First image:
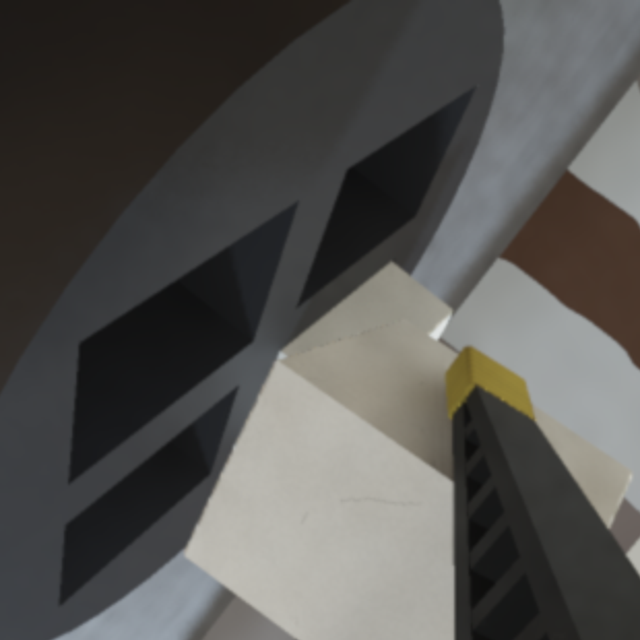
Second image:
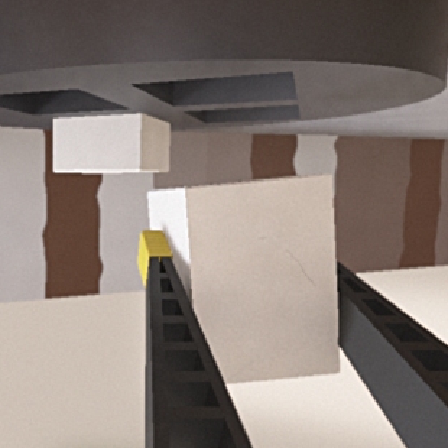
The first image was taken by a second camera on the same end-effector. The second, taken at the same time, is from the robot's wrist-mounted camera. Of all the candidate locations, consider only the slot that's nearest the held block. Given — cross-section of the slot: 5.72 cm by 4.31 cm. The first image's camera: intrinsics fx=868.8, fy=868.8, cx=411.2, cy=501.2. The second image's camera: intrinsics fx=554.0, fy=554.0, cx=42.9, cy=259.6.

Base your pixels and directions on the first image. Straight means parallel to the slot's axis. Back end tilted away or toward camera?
toward

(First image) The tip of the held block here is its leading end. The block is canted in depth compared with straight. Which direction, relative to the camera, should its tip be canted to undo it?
Toward the camera

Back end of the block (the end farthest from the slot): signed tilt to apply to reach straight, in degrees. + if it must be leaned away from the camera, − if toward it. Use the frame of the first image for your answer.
5°

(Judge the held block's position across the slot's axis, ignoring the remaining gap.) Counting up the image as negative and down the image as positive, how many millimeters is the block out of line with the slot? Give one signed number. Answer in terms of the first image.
-1.9 mm

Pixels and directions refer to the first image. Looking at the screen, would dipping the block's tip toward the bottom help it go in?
No

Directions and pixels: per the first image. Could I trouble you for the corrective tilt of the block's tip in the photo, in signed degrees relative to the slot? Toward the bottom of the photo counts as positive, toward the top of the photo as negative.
-4°

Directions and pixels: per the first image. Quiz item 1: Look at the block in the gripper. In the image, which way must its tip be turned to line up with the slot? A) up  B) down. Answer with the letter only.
A

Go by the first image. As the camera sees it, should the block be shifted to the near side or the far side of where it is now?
the far side

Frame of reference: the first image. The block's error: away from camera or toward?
Toward the camera.

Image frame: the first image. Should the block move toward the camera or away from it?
away
